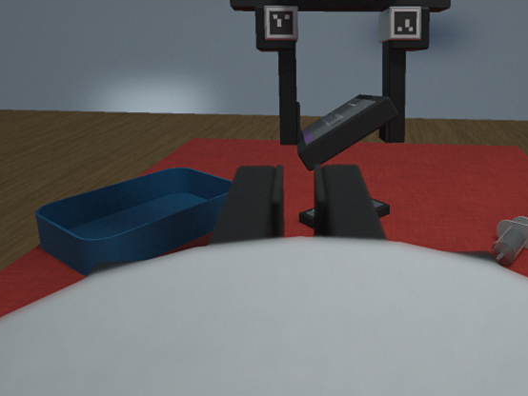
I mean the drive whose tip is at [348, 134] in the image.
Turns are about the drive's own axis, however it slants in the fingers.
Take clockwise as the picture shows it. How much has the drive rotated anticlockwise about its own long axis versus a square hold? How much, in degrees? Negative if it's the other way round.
31

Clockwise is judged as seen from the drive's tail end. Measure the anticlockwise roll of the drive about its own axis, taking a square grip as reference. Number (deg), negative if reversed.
-31

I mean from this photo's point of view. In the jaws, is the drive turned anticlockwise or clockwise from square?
Anticlockwise

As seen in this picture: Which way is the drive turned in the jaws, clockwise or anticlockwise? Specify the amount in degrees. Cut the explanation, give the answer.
Anticlockwise, 31°
